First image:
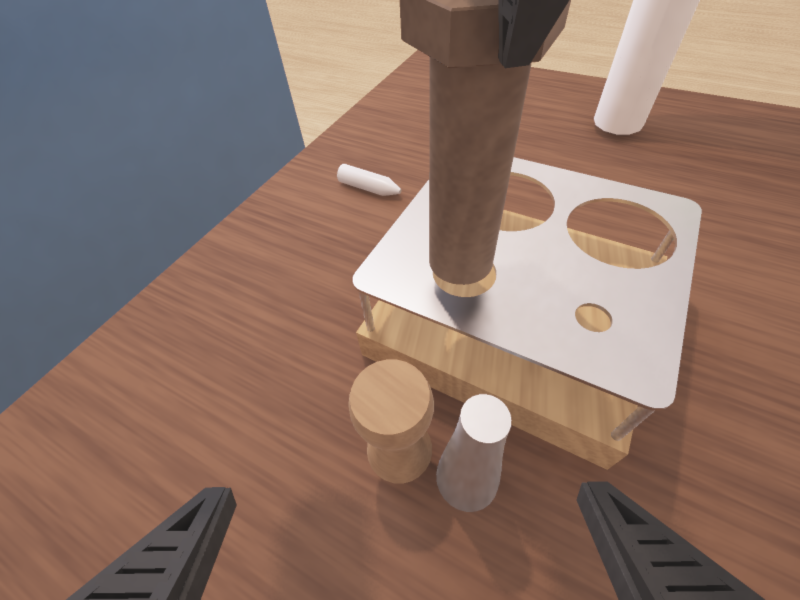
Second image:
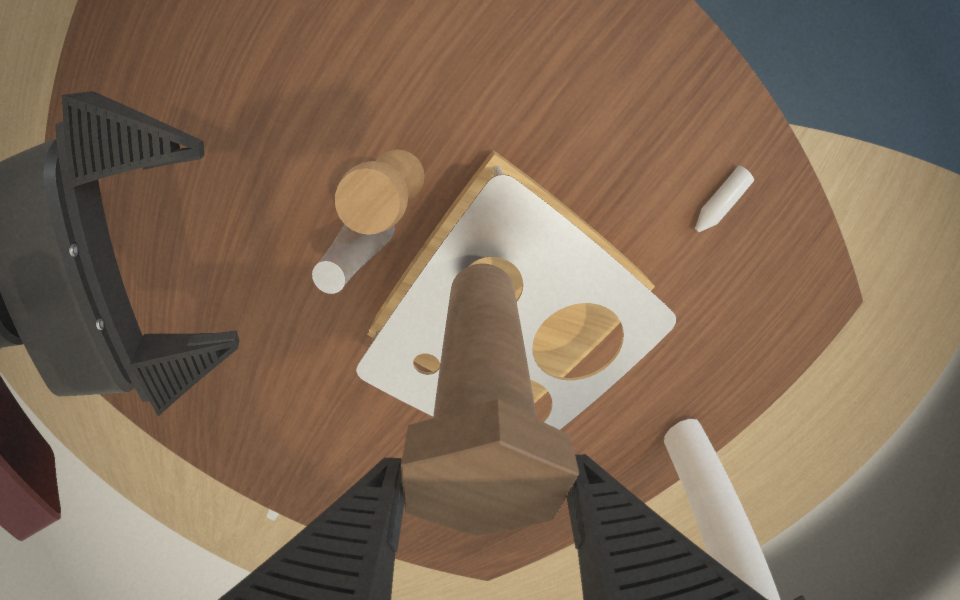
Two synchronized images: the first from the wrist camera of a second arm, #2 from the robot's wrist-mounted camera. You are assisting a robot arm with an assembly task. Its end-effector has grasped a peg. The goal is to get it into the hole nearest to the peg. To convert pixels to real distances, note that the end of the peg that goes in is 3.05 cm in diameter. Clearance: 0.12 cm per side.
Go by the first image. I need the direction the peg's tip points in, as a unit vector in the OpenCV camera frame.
[0.06, 0.61, 0.79]

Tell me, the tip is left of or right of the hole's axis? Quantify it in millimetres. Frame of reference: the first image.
2 mm left

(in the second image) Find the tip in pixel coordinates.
(482, 292)

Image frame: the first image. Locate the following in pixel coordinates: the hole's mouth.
(464, 271)

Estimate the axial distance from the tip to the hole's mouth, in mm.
15

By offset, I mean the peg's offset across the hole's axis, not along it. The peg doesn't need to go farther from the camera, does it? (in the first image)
Yes, it does.

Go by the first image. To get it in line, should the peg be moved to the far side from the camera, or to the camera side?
To the far side from the camera, 6 mm.

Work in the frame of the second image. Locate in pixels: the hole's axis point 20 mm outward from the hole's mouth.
(493, 305)

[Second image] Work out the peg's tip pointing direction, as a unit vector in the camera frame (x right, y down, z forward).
[0.00, -0.48, 0.88]

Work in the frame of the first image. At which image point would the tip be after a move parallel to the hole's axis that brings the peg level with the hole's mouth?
(458, 280)

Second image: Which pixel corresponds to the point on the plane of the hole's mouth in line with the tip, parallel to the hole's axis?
(482, 279)

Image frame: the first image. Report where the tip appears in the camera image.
(460, 260)

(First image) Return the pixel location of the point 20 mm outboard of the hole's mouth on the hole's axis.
(467, 244)

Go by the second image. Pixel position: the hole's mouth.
(491, 286)

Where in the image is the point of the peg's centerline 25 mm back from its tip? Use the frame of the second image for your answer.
(483, 320)

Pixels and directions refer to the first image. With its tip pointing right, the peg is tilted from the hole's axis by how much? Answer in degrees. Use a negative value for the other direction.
0
